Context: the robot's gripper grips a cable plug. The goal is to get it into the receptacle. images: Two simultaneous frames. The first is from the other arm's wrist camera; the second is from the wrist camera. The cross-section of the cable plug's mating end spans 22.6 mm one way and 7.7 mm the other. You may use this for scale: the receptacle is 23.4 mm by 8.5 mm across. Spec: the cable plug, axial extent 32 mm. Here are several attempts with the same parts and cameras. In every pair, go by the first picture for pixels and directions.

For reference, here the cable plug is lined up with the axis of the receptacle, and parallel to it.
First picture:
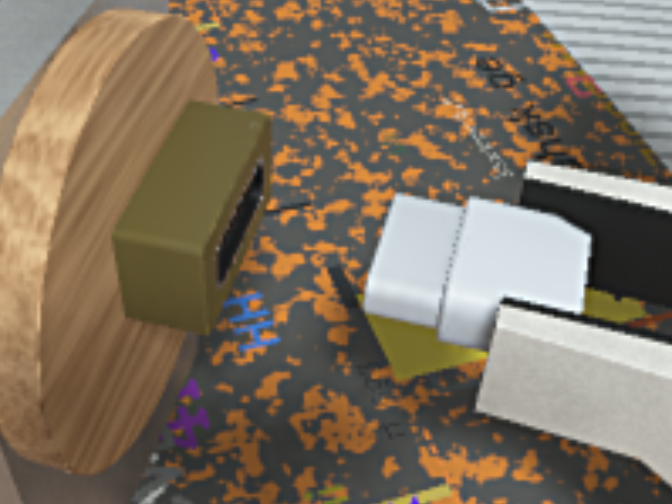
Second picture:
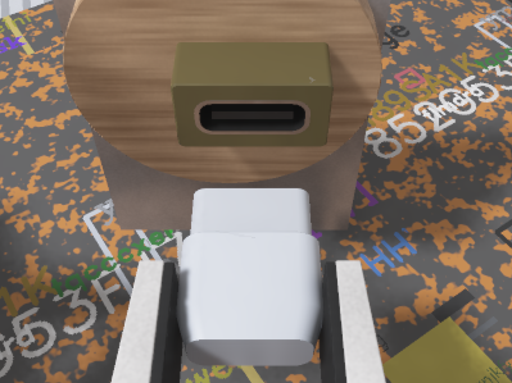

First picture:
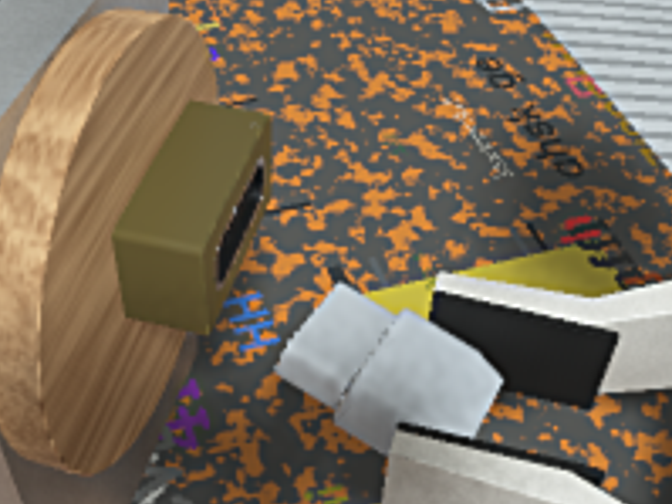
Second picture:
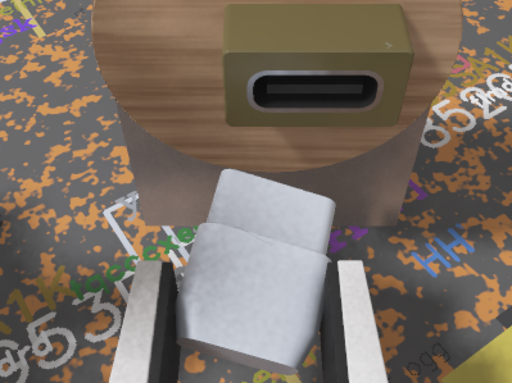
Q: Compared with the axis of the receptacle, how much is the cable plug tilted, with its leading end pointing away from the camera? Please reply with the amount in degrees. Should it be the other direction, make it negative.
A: 0
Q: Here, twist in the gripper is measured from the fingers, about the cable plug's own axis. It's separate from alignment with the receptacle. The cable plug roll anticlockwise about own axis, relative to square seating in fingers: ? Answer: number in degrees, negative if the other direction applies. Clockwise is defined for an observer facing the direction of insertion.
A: -12
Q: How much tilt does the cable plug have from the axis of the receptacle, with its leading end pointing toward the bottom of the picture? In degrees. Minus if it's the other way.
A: -18
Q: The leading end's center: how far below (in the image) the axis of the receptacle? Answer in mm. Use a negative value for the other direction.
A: 14

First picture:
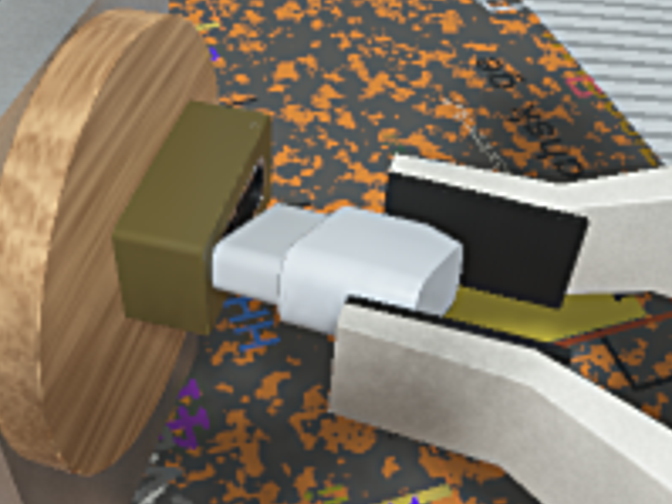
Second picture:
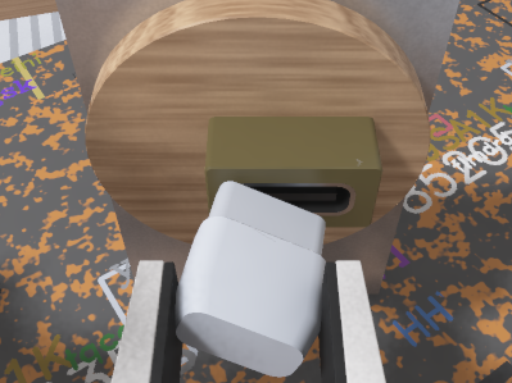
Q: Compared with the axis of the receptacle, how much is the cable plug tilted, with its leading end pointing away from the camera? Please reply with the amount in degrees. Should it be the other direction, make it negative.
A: 12
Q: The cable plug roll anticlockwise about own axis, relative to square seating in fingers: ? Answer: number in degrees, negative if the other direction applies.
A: -21
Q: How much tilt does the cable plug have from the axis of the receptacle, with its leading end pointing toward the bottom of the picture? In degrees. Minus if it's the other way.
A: -2
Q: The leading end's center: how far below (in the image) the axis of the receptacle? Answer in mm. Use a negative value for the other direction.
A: 3

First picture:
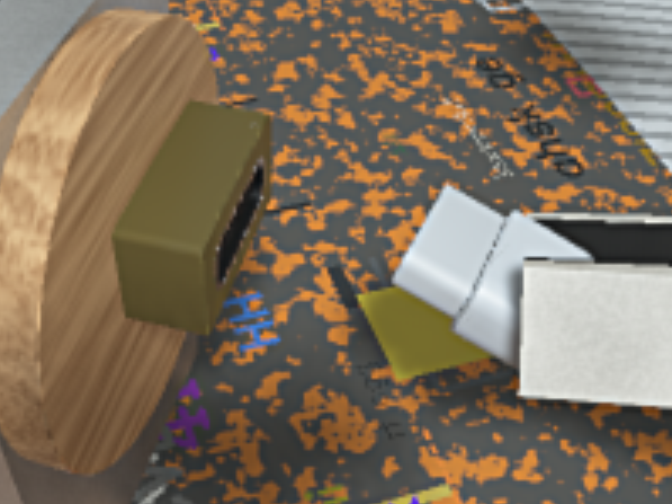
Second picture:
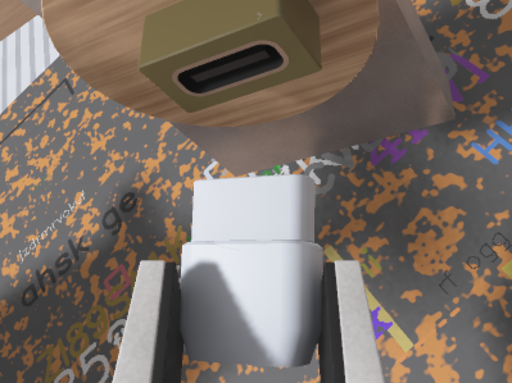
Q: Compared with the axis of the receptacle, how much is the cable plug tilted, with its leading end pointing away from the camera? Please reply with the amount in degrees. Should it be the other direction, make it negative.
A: -4
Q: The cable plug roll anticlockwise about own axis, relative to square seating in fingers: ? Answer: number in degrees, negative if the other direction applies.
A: 24
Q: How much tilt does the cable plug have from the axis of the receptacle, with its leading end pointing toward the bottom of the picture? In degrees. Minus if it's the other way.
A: -18
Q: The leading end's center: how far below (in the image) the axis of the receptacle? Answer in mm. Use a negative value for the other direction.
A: -4
